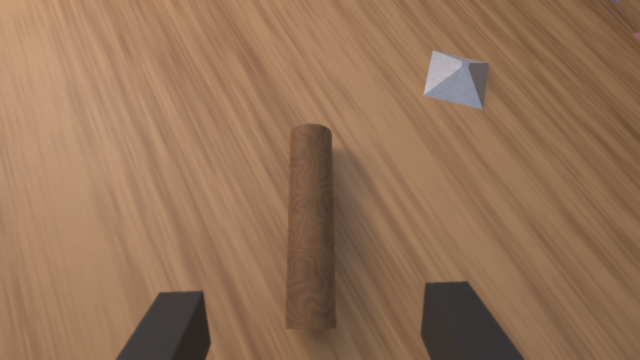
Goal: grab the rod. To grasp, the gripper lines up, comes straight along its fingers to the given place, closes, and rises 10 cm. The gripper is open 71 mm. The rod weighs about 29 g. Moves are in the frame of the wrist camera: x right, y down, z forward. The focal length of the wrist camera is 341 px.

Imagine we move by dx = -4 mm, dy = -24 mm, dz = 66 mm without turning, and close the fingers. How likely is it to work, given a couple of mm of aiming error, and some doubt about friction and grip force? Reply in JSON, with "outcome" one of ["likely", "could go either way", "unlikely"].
{"outcome": "likely"}

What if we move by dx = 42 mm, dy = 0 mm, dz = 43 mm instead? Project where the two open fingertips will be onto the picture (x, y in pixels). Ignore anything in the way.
(332, 277) and (485, 272)

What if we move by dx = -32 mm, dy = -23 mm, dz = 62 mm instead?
(185, 222) and (324, 218)
